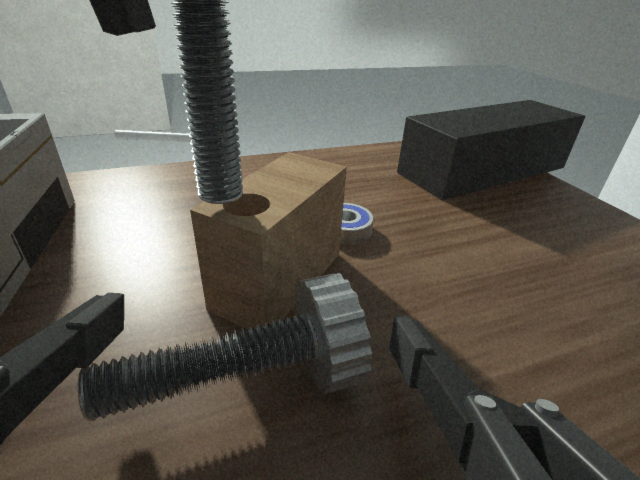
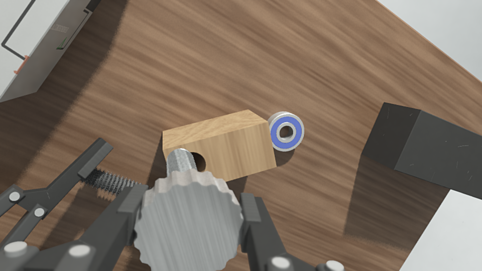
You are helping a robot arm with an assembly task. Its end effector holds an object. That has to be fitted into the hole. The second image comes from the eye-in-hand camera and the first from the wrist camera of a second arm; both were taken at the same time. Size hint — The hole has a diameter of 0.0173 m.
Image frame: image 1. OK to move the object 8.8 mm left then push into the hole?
Not yet. That move goes the wrong way. Shift the object 8.8 mm right. Then push it straight in.
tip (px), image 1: (221, 194)
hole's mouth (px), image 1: (246, 204)
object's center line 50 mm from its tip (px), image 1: (203, 38)
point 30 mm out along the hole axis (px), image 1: (241, 123)
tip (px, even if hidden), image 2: (180, 160)
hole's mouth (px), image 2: (191, 165)
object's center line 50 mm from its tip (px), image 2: (185, 196)
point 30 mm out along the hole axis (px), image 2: (196, 184)
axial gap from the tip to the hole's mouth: 4.9 mm
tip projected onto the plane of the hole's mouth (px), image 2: (179, 158)
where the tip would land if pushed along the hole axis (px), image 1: (222, 206)

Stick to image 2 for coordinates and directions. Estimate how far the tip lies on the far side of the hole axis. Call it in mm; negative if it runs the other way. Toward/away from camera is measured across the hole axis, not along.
-6.2

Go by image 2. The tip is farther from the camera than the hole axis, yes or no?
no
